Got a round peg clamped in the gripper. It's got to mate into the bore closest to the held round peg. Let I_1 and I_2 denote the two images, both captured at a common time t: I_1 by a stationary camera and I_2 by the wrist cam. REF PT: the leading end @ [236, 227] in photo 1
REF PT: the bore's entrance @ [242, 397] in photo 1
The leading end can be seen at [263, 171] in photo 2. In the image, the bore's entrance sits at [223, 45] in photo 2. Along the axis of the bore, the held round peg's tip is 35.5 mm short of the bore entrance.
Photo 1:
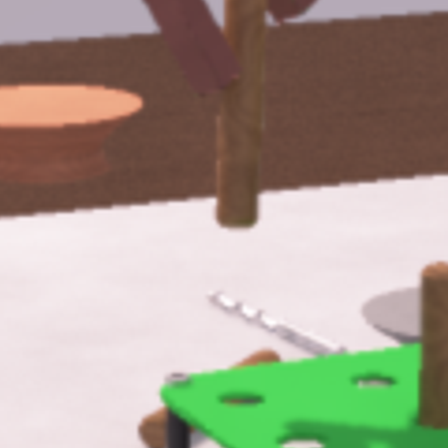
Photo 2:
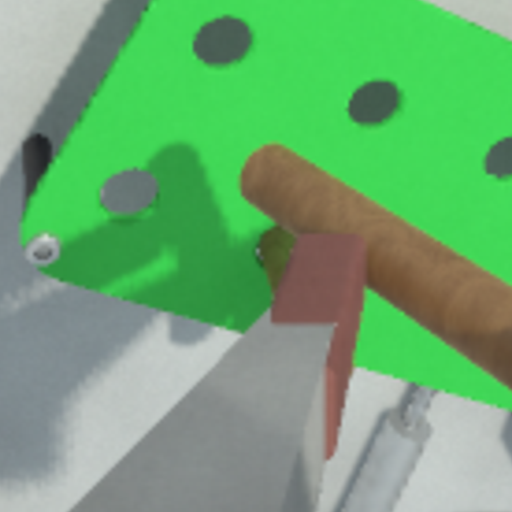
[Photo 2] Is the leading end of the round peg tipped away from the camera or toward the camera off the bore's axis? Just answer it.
Away
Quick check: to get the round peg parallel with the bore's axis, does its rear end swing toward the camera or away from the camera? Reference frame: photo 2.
Away
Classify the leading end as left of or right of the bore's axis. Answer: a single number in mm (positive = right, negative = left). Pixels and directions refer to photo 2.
-0.4
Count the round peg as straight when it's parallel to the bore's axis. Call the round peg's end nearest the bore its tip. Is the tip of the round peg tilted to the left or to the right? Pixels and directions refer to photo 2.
The tip is tilted to the left.
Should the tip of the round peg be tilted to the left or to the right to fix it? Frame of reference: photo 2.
The tip should be tilted to the right.
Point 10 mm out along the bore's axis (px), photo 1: [241, 350]
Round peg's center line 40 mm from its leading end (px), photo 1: [244, 28]
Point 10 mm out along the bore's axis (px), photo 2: [234, 77]
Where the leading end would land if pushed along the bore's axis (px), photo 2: [220, 42]
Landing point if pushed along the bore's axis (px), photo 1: [238, 397]
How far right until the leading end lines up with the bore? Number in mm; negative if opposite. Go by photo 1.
0.8
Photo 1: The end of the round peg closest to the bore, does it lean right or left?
It leans left.
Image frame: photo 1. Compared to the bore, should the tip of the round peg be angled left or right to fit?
Right.
